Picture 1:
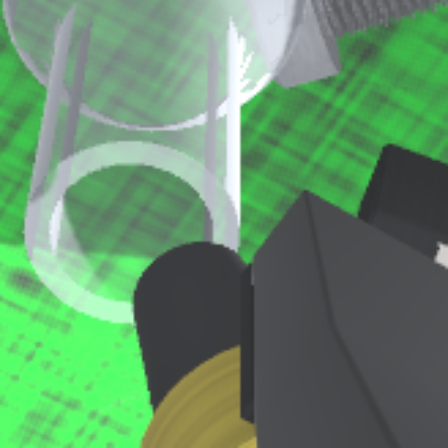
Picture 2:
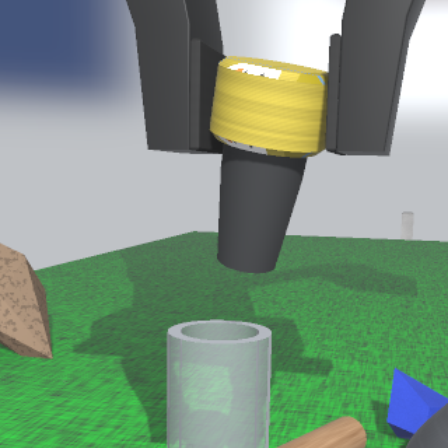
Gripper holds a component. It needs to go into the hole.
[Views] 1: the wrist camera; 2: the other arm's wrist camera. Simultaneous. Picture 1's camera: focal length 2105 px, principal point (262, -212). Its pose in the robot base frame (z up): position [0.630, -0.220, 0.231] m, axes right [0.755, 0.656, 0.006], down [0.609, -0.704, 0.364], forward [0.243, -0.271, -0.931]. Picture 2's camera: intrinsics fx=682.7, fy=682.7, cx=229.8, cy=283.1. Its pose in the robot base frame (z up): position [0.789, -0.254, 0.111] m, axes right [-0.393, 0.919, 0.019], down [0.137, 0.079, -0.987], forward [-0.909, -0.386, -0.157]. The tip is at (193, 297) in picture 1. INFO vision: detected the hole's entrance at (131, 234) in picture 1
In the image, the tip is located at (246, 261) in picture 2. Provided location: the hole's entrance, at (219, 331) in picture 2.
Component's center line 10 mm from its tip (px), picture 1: (227, 370)

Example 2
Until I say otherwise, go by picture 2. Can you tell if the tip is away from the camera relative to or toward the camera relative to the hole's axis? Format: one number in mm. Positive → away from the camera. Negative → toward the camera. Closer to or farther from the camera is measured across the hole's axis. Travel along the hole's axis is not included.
-4.3

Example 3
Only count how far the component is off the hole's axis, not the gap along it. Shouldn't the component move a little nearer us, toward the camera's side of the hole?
No
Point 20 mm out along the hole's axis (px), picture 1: (117, 388)
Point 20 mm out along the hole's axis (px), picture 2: (221, 211)
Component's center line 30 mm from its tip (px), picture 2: (279, 67)

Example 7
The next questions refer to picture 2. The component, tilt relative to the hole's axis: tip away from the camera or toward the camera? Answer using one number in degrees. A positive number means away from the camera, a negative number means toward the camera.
13.6

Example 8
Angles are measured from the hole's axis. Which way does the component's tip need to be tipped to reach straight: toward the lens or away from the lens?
Toward the lens, by 13.6°.
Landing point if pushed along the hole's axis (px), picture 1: (197, 207)
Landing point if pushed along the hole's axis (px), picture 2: (244, 337)

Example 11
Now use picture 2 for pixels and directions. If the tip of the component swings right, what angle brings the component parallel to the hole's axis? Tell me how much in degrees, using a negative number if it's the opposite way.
7.7

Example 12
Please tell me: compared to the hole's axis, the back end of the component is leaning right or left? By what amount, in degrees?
Right, 7.7 deg

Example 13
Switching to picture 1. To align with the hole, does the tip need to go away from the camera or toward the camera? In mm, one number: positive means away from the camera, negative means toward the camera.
3.0

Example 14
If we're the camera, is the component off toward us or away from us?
toward us

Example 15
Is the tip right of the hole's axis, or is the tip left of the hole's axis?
Right
